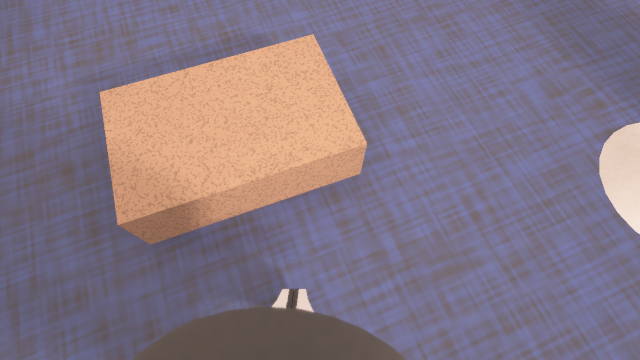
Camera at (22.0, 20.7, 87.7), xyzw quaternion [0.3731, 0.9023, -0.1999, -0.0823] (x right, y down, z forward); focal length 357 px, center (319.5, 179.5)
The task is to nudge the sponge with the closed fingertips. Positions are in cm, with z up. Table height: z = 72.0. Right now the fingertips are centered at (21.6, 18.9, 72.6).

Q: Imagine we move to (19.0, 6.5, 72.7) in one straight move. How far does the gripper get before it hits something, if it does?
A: About 4.2 cm

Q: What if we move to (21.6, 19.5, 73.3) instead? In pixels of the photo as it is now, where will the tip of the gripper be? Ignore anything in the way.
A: (305, 312)
